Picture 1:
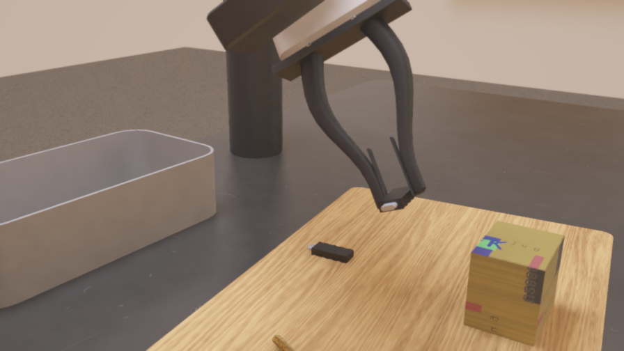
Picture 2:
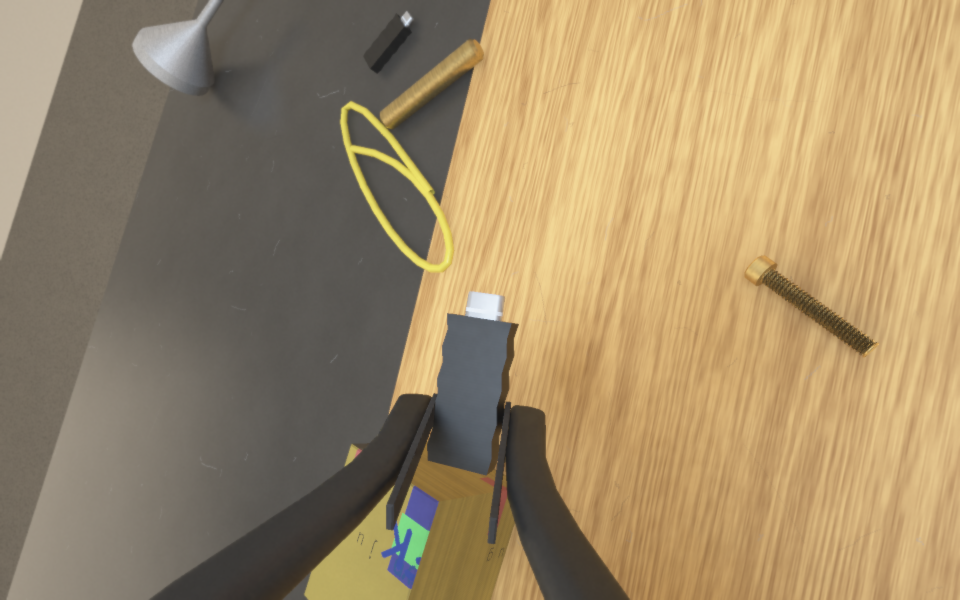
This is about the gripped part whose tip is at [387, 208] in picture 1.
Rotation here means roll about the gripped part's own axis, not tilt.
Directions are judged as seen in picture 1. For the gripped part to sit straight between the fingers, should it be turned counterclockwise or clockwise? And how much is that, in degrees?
Counterclockwise, 14°

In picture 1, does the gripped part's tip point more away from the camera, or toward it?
Toward
